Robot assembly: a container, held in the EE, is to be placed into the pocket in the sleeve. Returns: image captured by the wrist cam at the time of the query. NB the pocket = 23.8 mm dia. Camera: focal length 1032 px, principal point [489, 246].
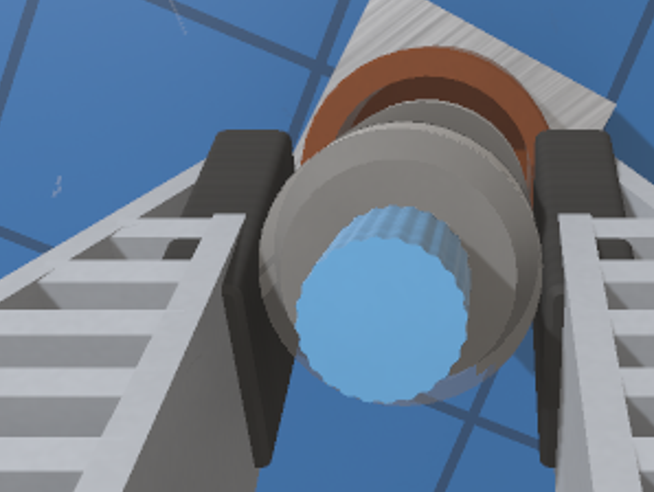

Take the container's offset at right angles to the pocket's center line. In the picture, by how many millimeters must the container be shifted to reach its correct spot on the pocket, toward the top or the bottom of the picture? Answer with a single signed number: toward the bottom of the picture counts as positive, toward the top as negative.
-1 mm

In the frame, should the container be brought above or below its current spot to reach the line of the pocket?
Above

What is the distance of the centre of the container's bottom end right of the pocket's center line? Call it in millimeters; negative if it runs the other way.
0

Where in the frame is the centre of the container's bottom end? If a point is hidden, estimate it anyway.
[428, 197]

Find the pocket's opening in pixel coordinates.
[429, 179]

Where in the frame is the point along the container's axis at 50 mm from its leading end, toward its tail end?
[381, 320]

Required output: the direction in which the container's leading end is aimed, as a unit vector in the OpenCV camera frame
[0.00, -0.20, 0.98]

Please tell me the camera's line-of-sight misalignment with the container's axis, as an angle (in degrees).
9 deg

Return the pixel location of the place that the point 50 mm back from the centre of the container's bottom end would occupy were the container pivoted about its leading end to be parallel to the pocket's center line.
[381, 320]

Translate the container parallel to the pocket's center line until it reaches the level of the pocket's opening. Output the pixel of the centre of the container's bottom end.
[432, 186]

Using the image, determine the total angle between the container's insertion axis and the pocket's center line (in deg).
0 deg
